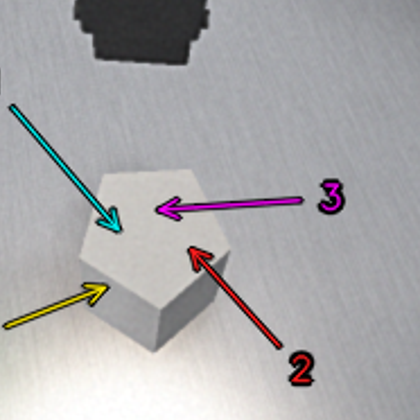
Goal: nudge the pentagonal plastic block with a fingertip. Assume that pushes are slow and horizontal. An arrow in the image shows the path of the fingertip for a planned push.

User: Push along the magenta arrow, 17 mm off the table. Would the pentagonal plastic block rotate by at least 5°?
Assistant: Yes
